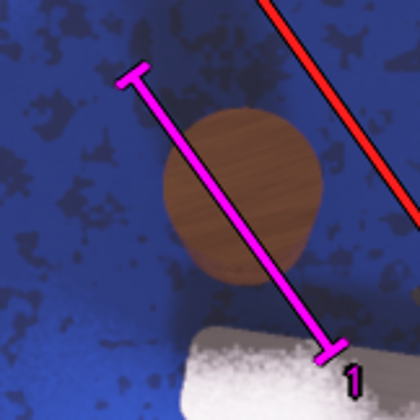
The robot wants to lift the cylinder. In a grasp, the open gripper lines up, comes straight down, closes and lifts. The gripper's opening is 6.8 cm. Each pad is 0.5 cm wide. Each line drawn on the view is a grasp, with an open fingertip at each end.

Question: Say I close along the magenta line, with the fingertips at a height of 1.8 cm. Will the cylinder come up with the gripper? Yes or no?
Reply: Yes
